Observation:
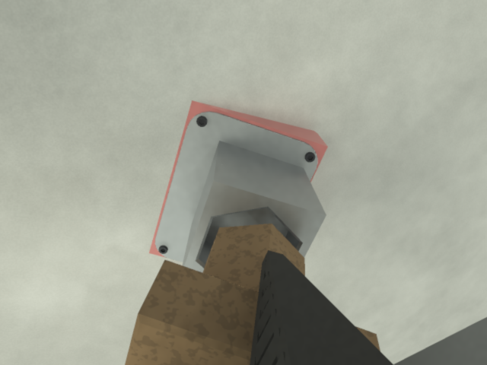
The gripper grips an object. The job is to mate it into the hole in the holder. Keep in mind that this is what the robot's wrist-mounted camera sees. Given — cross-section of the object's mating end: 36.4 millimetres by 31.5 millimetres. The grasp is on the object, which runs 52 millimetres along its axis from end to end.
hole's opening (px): (248, 251)
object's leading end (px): (253, 260)
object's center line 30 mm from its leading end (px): (241, 334)
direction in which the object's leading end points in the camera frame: [0.14, -0.49, 0.86]
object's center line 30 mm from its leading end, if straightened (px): (258, 329)
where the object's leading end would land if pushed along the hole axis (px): (253, 253)
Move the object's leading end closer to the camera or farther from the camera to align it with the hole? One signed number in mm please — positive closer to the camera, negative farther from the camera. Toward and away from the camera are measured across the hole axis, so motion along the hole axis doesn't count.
+0.7
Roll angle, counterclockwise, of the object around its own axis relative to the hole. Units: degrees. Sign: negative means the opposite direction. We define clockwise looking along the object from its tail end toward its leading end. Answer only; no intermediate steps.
0
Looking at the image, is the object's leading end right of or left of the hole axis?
right
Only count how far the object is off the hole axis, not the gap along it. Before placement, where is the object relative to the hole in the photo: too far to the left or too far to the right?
It's too far to the right.
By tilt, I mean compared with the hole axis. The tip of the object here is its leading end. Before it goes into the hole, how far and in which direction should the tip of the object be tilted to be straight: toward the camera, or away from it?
4° away from the camera
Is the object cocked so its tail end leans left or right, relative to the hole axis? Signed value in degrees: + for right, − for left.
-10
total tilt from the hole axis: 10 deg
